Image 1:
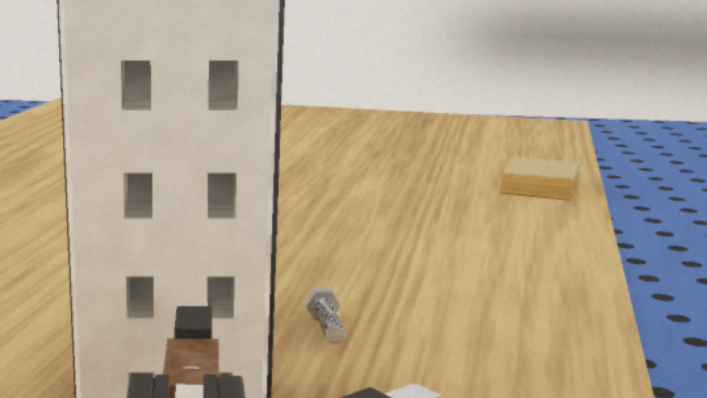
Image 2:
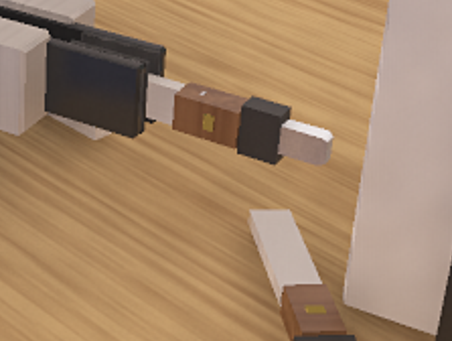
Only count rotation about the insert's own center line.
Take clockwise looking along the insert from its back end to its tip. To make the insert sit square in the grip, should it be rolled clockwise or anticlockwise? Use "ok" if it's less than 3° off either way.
ok

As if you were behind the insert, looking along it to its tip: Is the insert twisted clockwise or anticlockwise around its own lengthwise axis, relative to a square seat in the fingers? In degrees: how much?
0°
